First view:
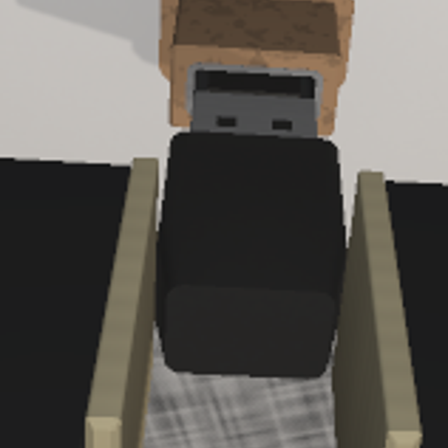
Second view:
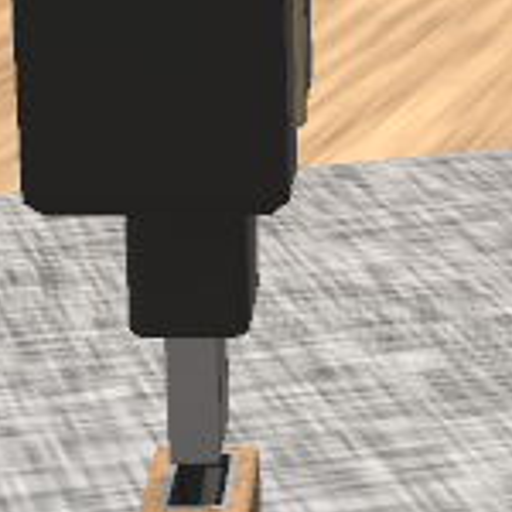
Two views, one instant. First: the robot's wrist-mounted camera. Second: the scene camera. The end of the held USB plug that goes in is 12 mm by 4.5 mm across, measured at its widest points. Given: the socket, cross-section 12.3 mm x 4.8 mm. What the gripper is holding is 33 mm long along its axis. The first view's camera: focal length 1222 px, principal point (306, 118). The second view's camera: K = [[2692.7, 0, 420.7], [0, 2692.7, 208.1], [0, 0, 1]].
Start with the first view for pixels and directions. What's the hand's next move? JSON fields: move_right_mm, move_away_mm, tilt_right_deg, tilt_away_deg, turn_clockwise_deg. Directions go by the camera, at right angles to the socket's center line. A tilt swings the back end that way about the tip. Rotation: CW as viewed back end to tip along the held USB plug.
{"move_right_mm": 0.0, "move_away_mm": -0.1, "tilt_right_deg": 0, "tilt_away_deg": 0, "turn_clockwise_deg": 0}
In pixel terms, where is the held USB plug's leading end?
(253, 113)
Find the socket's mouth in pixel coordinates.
(254, 93)
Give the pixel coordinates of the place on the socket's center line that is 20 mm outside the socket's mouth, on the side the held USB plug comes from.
(251, 204)
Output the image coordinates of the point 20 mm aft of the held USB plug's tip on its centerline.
(250, 231)
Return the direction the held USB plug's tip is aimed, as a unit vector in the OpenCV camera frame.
[-0.03, -0.51, 0.86]
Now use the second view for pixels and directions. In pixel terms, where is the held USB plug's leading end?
(200, 439)
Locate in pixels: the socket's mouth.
(200, 480)
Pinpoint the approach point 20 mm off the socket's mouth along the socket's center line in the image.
(192, 267)
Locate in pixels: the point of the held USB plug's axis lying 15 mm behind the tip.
(194, 279)
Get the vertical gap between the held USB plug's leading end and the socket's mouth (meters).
0.0039
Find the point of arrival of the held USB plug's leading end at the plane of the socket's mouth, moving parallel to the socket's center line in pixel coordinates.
(201, 480)
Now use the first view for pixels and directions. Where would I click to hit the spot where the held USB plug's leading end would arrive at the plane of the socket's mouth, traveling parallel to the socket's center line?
(254, 94)
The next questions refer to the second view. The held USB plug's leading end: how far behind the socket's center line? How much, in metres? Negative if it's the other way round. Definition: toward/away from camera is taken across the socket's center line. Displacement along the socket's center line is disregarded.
0.0000
